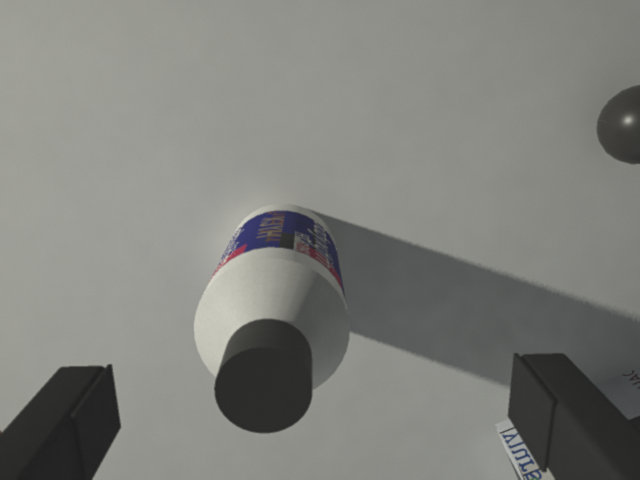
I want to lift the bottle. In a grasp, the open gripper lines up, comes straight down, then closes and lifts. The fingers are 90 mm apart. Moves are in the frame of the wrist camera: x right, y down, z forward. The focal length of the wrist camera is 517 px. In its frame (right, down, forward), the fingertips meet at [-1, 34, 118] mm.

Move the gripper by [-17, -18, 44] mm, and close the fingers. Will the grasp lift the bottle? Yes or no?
No
